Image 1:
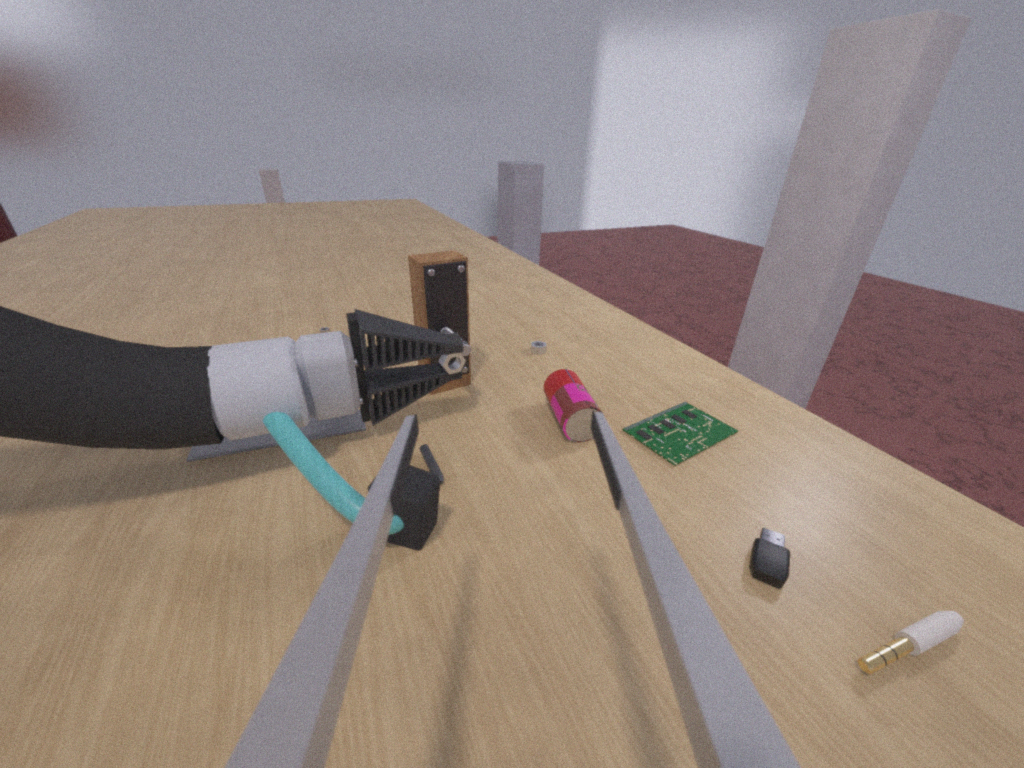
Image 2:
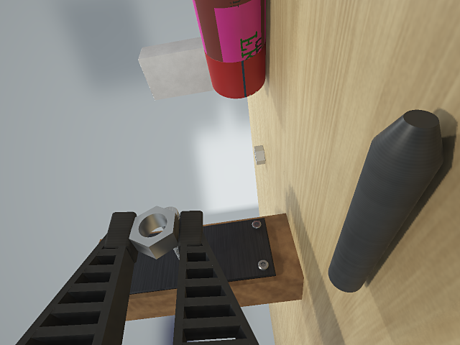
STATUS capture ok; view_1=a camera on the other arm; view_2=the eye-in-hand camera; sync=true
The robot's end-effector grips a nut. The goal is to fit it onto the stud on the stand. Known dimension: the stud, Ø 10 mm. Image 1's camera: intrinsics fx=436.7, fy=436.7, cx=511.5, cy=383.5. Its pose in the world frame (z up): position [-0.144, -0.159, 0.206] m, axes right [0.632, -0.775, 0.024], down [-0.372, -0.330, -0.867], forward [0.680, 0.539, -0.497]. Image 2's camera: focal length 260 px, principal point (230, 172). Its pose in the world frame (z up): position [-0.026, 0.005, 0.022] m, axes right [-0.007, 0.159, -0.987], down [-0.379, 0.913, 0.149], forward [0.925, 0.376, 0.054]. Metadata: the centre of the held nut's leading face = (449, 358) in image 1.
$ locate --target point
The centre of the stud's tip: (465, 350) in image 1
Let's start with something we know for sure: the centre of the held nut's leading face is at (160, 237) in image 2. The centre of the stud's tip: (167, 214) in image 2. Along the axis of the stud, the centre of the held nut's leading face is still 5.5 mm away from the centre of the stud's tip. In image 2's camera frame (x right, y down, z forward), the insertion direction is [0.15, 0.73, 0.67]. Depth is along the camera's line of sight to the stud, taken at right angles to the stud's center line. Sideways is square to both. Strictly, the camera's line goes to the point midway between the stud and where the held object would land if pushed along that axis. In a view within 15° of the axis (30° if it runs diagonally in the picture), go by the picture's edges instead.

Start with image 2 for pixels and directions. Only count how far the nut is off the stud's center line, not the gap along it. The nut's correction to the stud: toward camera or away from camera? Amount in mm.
Away from camera, 14.6 mm.
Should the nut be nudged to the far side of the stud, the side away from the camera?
Yes
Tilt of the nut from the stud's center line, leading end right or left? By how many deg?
0°
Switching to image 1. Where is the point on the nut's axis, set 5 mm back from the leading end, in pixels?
(452, 361)
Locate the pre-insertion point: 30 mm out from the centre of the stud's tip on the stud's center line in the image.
(483, 366)
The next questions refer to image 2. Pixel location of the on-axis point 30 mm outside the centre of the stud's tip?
(142, 164)
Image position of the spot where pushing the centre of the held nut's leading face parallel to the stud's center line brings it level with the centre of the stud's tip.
(164, 245)
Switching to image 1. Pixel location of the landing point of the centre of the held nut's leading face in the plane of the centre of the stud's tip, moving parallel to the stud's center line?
(446, 355)
